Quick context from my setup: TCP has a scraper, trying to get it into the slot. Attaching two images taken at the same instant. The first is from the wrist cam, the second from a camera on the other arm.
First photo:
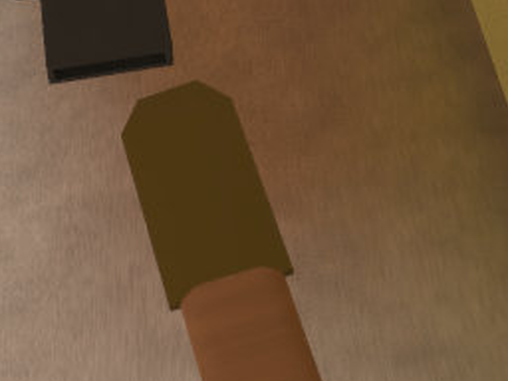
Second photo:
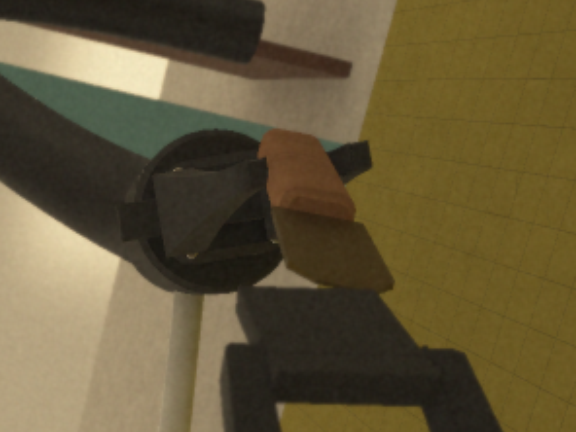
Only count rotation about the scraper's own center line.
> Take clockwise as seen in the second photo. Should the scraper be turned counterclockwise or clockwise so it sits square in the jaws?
counterclockwise
